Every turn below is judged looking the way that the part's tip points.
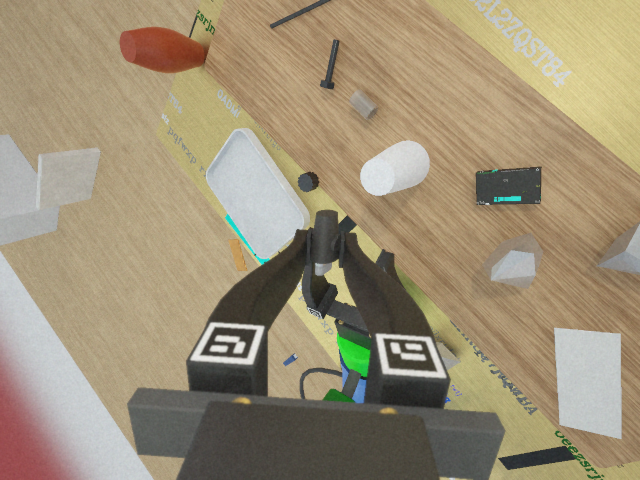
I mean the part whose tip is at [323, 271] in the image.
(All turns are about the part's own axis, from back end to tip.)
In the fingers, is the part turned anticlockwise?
No
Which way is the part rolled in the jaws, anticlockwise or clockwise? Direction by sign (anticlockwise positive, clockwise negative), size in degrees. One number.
-31
